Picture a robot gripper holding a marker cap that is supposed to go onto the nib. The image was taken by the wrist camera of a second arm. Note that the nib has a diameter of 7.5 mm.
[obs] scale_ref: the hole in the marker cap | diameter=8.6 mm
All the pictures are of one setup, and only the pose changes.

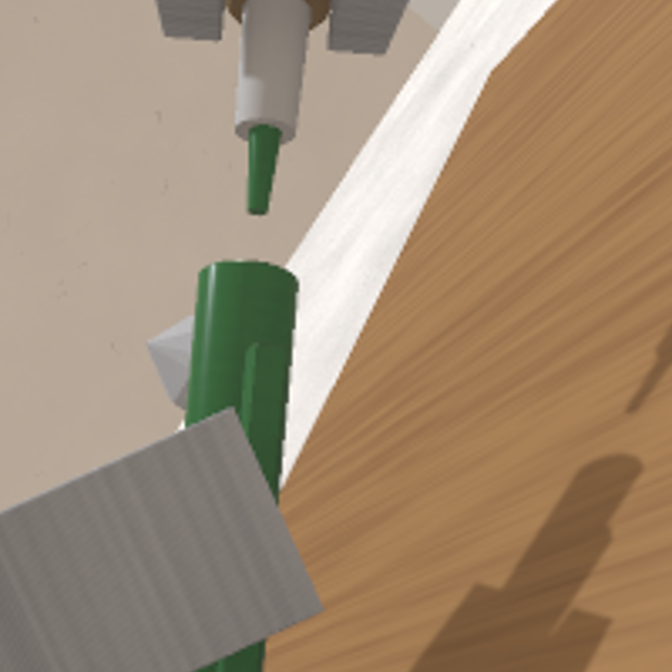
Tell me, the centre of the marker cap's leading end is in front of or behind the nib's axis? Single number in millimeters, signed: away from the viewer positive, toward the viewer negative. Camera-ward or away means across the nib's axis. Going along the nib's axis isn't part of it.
-3

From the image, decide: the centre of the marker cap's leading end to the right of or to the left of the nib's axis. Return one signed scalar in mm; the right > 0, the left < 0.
0

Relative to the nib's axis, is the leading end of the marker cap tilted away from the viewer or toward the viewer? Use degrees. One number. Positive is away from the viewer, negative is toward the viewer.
4

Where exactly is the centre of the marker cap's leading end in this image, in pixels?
(248, 277)

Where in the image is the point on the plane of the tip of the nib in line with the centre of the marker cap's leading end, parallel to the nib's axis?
(256, 200)

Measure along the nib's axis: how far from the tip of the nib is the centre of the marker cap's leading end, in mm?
8 mm

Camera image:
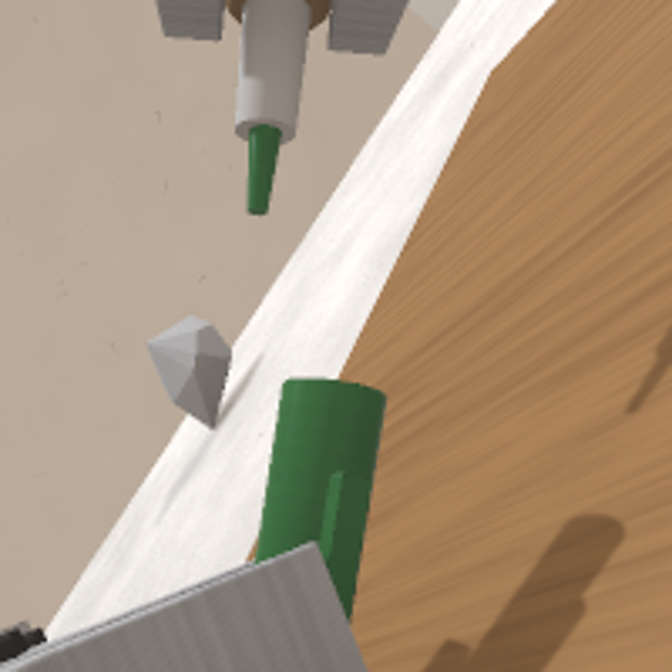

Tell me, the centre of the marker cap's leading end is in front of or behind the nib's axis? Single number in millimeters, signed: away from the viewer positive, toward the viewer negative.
-8

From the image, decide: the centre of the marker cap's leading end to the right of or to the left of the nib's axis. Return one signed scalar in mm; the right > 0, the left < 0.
10

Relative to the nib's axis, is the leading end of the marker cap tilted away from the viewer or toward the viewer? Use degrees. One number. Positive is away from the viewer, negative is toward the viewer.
-2

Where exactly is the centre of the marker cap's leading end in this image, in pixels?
(334, 388)

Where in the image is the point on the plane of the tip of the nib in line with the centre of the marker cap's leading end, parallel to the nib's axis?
(355, 190)

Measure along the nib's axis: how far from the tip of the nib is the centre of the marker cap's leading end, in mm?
20 mm

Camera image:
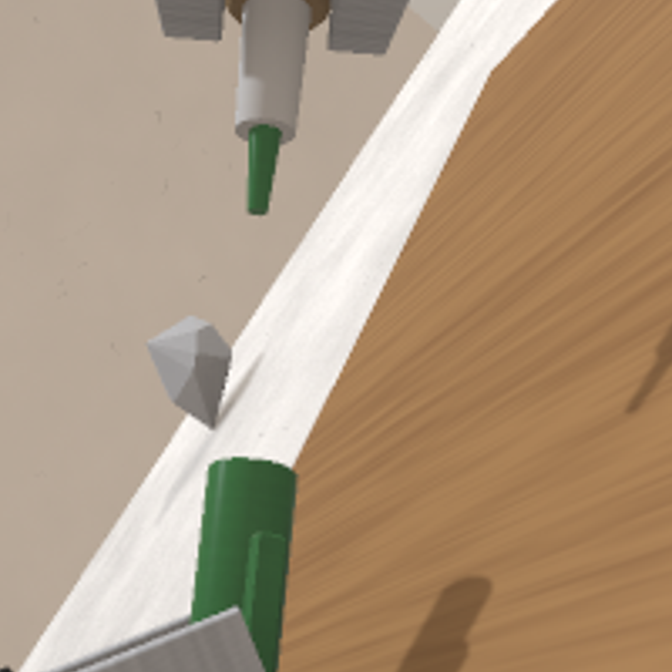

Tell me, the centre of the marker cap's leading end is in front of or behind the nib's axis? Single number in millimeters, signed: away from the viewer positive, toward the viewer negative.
7

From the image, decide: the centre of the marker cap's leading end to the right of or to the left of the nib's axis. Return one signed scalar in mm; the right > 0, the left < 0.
2

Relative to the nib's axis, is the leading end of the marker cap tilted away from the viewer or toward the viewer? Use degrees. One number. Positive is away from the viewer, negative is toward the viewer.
11

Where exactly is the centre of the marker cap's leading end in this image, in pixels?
(253, 470)

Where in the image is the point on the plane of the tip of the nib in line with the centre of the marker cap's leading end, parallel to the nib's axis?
(276, 236)

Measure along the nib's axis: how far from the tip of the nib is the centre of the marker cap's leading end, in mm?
28 mm

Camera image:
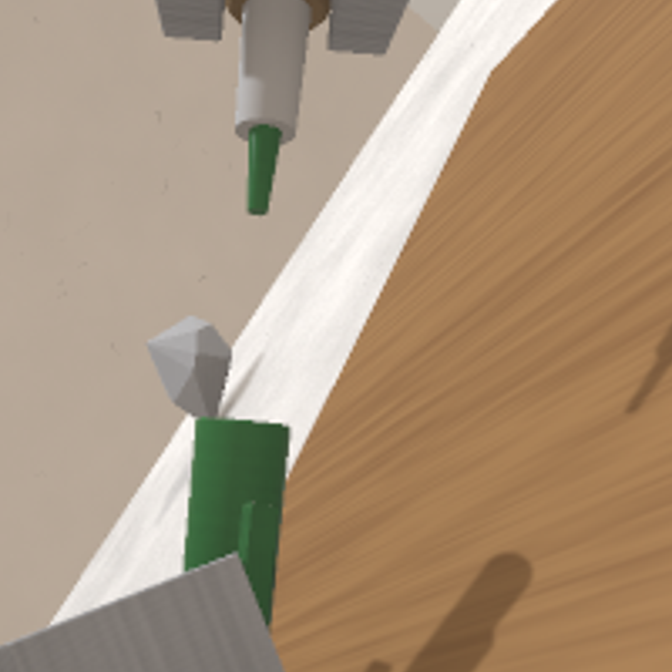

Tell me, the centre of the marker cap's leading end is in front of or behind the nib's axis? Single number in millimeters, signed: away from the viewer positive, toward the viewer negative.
2

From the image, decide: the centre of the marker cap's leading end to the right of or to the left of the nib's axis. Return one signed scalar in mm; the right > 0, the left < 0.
1

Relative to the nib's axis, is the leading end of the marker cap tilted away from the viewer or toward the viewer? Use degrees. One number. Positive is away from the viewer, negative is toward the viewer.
-5

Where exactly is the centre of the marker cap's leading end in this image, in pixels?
(243, 422)

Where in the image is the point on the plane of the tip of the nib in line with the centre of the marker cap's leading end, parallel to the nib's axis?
(263, 218)

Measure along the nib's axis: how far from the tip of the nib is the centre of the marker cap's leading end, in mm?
23 mm

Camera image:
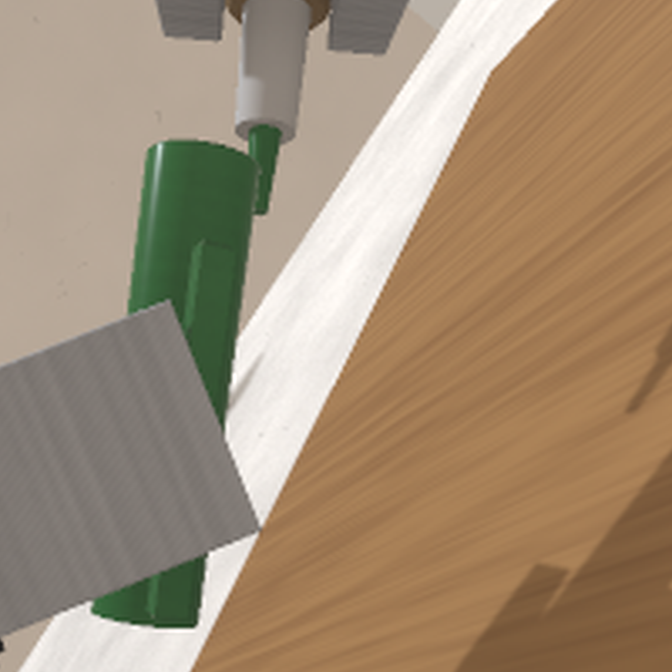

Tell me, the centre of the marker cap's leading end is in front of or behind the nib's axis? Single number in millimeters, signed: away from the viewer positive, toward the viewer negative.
-16

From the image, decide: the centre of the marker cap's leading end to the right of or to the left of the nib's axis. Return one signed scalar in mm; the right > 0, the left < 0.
-6

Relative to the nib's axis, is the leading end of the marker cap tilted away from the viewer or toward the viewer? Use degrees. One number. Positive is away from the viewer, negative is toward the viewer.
-5

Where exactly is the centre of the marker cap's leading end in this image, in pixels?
(203, 159)

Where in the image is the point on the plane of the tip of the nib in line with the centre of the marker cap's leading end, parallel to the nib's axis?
(204, 146)

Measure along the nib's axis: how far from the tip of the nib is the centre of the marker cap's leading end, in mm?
1 mm

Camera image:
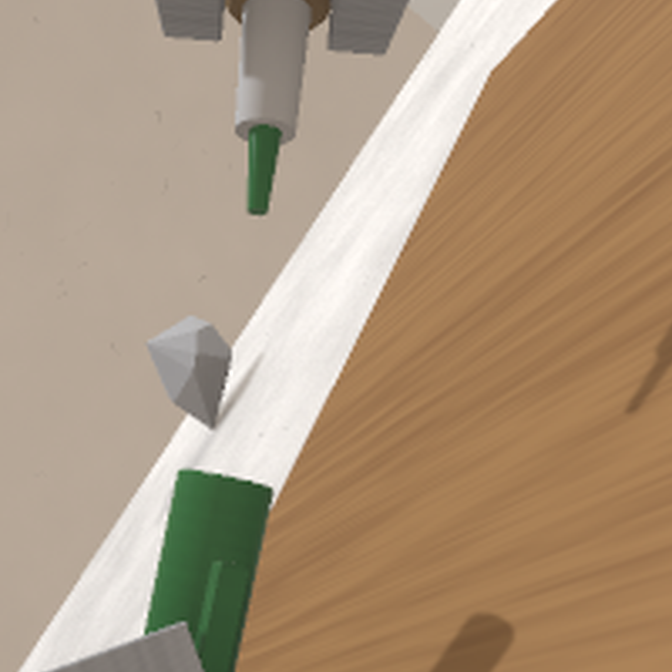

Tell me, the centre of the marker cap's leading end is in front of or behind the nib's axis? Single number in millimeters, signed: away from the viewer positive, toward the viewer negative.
-2

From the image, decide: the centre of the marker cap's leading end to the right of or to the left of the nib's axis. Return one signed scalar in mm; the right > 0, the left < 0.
-1

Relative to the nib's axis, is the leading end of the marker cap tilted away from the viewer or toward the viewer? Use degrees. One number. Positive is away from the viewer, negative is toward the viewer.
-1

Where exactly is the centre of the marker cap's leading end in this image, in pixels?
(226, 478)

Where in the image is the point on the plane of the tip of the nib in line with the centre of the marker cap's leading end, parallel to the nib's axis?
(253, 204)

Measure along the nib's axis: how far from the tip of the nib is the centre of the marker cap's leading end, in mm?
30 mm

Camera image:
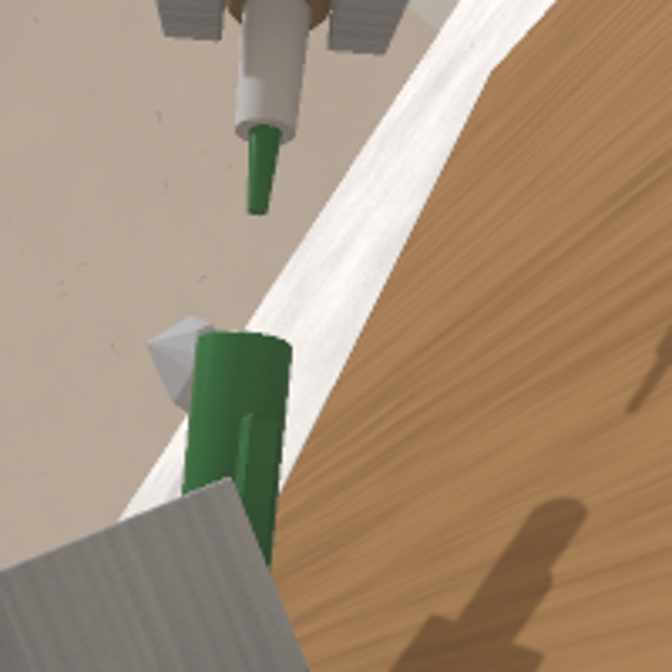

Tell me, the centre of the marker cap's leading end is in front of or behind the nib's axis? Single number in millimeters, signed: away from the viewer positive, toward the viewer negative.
0

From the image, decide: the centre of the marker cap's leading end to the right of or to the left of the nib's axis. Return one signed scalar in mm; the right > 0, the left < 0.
0

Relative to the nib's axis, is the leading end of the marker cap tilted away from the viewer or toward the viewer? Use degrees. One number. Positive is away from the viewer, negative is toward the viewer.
0

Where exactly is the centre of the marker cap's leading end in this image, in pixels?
(244, 342)

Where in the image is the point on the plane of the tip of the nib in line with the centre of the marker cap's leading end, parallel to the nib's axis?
(257, 212)

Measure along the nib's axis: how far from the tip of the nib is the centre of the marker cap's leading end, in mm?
14 mm

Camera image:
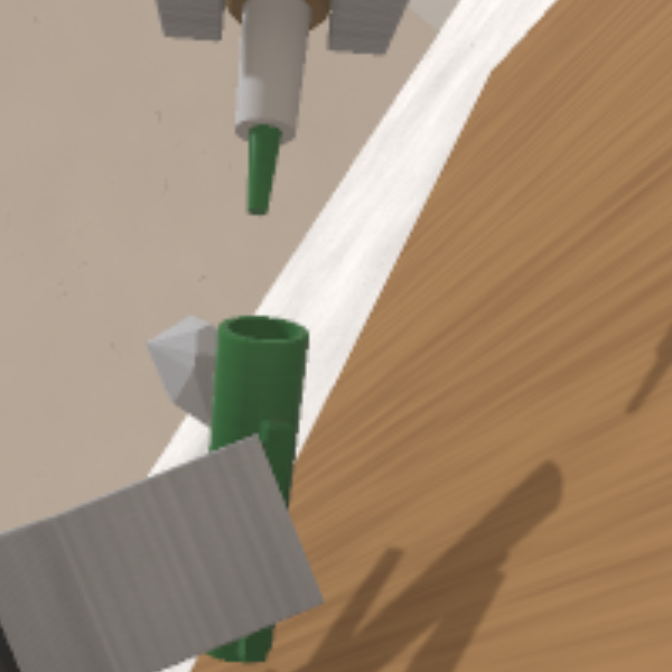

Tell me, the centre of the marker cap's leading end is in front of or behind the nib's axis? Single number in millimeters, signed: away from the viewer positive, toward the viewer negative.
5

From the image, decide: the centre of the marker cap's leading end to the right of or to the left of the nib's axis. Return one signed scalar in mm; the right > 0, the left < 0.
2

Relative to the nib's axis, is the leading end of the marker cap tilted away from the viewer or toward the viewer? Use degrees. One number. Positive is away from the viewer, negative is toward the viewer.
-30

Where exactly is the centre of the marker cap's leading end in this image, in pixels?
(263, 328)

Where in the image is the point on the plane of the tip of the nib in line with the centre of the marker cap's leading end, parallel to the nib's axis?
(273, 230)

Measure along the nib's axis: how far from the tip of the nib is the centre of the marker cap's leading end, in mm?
11 mm
